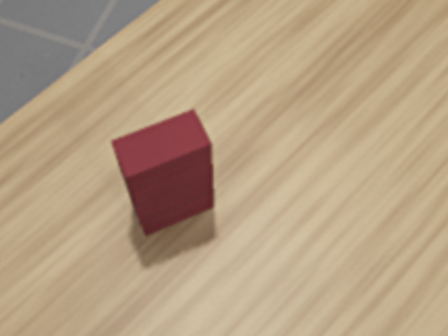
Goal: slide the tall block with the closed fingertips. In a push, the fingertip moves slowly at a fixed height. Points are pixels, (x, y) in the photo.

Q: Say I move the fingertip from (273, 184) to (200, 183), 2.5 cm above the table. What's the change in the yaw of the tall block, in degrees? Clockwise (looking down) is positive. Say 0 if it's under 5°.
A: 0
